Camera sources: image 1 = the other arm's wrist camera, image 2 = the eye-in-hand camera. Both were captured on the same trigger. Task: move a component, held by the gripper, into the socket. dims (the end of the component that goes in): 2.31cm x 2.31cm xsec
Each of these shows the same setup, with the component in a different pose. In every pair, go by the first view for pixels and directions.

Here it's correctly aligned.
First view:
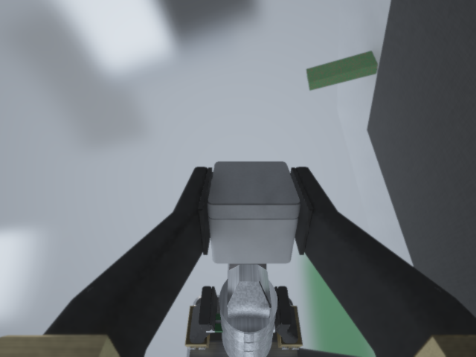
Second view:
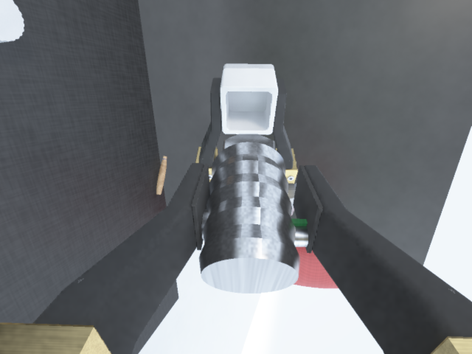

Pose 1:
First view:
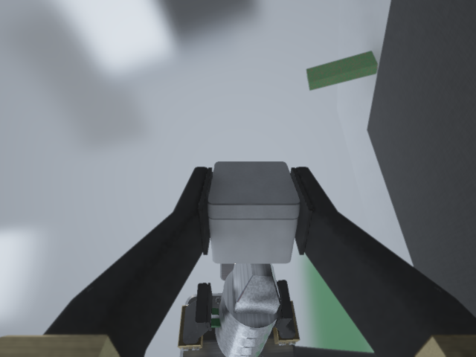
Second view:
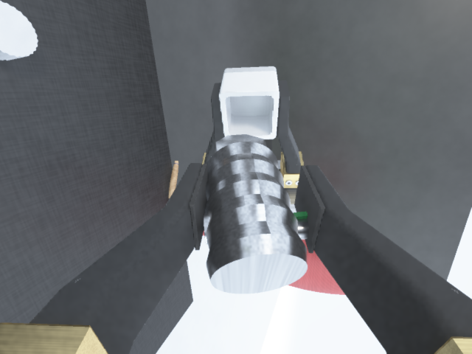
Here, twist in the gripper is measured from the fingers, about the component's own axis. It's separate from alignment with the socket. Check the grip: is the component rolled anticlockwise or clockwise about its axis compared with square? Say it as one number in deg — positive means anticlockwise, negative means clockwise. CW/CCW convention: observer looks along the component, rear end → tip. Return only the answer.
0.0
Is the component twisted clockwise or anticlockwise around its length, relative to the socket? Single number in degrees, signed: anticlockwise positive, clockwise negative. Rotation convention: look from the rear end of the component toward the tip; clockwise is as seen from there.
-3.6
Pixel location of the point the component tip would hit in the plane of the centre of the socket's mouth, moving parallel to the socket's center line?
(263, 236)
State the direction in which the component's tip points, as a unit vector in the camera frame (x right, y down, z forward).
[0.16, -0.84, -0.52]

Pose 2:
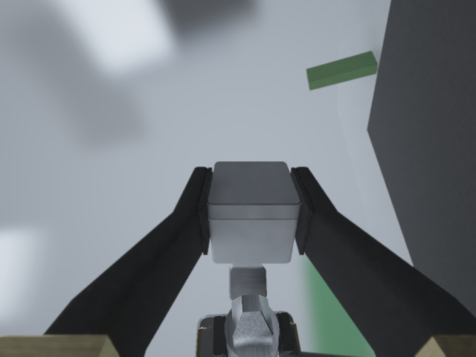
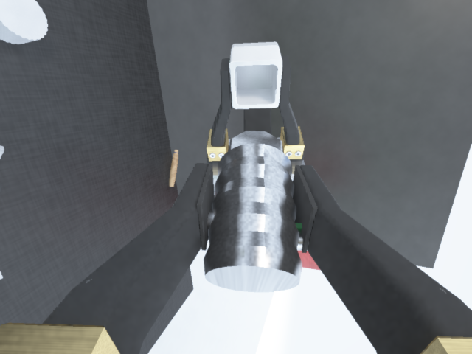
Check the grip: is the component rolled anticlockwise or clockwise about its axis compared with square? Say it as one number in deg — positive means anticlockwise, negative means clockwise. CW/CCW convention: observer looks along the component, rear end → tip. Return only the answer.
0.1
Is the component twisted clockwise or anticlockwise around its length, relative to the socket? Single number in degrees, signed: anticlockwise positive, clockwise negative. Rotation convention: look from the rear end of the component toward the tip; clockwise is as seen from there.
-2.9
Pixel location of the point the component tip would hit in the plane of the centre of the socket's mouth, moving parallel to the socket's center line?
(253, 239)
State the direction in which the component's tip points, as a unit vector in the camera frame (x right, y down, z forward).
[-0.04, -0.89, -0.46]
